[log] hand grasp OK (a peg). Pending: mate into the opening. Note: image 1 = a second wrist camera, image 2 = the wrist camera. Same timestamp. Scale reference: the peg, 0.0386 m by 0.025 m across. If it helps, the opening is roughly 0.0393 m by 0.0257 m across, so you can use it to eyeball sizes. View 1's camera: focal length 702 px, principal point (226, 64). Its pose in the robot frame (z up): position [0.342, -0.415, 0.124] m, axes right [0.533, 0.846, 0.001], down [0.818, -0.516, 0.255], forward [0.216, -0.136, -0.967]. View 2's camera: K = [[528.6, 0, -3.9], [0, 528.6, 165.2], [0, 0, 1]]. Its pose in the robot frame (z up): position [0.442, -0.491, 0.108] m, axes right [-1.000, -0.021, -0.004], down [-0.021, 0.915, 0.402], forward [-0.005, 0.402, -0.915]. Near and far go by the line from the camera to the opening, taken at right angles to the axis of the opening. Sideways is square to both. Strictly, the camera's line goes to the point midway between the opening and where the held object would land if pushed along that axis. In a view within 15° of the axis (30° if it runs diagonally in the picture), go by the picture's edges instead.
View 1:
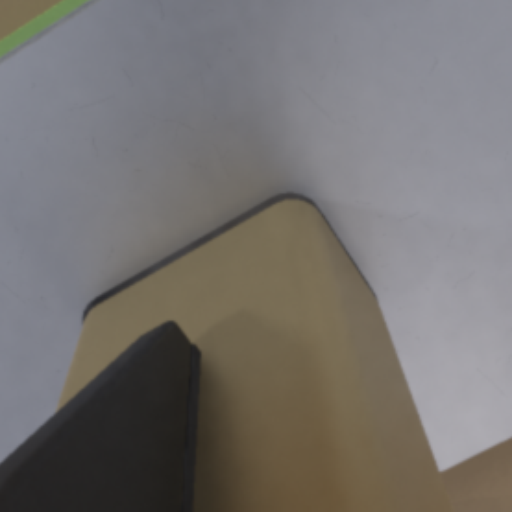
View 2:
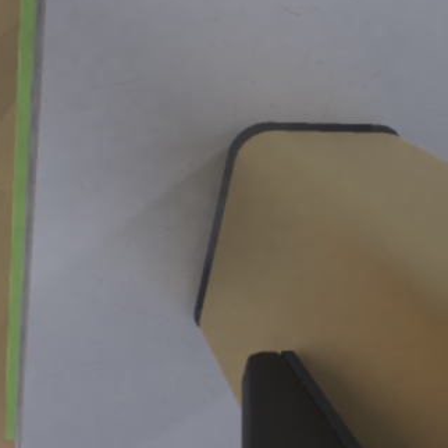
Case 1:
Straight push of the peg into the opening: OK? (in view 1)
Yes. It's lined up and straight, so slide it straight in.
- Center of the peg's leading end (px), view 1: (232, 321)
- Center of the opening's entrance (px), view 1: (230, 315)
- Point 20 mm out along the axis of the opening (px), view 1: (230, 416)
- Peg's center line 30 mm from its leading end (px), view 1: (234, 501)
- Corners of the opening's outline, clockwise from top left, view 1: (68, 312), (301, 180), (390, 317), (166, 436)
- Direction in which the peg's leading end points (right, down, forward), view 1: [0.00, -0.25, 0.97]
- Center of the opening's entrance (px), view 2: (290, 239)
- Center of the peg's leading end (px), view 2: (295, 247)
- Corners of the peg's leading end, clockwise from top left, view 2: (241, 130), (416, 133), (340, 344), (195, 341)
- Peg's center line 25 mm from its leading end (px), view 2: (408, 367)
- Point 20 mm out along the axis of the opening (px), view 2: (370, 323)
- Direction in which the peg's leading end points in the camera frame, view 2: [0.00, -0.40, 0.92]
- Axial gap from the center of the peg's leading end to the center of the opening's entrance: 2 mm
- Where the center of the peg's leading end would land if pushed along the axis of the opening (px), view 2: (289, 241)
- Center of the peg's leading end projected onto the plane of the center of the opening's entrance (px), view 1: (231, 314)
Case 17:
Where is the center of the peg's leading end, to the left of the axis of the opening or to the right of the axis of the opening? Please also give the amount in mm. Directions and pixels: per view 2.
0 mm
